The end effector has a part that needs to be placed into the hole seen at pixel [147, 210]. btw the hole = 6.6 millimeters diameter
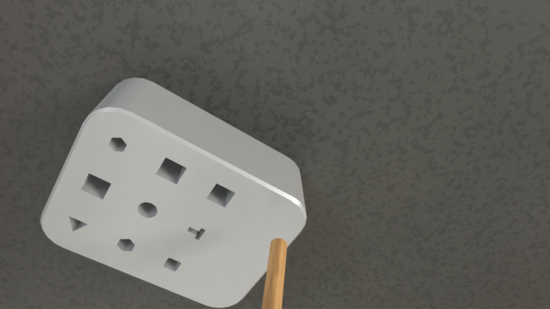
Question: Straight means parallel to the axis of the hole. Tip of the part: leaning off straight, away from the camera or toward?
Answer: Toward
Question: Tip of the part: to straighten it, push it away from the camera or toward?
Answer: Away
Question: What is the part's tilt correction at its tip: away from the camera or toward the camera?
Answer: The tip needs 3° away from the camera.
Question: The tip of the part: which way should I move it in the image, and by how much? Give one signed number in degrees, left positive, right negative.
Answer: 6°
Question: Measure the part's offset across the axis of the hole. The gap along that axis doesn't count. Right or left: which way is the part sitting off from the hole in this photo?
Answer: right
